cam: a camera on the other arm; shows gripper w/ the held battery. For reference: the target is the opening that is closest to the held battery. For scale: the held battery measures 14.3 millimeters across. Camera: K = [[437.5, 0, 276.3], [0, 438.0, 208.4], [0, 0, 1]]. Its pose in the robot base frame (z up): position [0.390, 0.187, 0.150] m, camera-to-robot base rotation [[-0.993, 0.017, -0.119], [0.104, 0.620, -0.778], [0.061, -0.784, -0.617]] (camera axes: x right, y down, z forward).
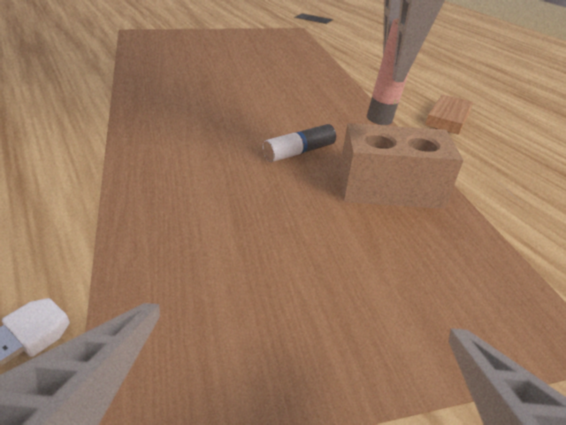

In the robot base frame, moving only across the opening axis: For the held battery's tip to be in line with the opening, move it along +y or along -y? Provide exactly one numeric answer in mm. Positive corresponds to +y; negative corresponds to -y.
0.1
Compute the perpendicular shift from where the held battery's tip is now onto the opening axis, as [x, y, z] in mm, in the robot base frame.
[-2.8, 0.1, 0.0]
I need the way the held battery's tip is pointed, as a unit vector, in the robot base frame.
[0.06, -0.04, -1.00]
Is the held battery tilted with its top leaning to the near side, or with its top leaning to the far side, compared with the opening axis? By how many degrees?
near side, 1°
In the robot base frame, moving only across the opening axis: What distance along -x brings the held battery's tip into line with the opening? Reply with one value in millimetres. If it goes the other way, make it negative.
2.8
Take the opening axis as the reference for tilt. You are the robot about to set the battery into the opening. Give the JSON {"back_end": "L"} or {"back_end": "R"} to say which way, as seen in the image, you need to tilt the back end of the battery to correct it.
{"back_end": "L"}
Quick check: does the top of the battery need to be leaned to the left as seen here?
Yes.
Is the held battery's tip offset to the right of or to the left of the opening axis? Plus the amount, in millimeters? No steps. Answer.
left, 2.6 mm
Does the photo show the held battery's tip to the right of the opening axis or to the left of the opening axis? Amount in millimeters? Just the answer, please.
left, 2.6 mm
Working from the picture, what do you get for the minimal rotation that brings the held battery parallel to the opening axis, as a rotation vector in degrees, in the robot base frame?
[2, 3, 0]
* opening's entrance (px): (379,140)
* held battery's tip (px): (379,119)
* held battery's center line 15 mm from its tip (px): (387,93)
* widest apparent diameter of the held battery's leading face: 27 px
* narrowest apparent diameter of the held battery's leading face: 12 px
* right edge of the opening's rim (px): (394,142)
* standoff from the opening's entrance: 12.7 mm
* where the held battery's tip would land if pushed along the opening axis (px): (374,140)
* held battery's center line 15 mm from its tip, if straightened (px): (385,92)
